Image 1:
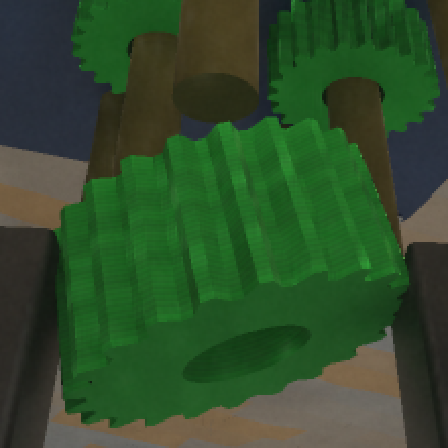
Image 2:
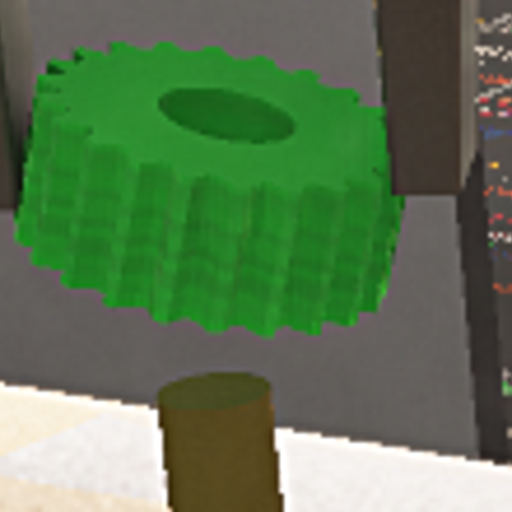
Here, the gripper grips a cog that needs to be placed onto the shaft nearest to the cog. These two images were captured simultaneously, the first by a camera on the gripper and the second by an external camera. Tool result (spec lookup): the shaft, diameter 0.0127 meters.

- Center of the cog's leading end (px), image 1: x=212, y=207
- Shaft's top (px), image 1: x=215, y=99
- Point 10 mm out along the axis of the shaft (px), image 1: x=212, y=164
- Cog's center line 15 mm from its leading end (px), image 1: x=243, y=336
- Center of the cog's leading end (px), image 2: x=201, y=256
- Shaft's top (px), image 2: x=213, y=391
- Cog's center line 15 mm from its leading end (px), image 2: x=224, y=130
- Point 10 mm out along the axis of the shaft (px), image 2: x=203, y=305
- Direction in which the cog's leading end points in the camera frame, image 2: [-0.24, 0.88, 0.42]
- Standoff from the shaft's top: 15.7 mm
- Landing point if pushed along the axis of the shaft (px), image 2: x=216, y=391
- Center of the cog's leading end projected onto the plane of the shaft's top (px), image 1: x=217, y=100
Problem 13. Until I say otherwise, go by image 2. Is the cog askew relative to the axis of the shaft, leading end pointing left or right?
Left
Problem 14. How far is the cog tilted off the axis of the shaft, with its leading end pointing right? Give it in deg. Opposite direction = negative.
-15
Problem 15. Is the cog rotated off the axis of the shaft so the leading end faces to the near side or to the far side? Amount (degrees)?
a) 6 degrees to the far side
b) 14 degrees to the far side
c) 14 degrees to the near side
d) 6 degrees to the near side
a
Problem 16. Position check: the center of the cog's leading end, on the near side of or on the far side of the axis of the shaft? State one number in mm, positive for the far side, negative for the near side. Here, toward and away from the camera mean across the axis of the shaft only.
-0.3
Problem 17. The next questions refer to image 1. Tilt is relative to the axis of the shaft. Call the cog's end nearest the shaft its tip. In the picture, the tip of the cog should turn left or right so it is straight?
right
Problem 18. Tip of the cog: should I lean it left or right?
Right.
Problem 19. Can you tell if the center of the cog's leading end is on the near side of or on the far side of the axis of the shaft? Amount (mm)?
Far side, 0.2 mm
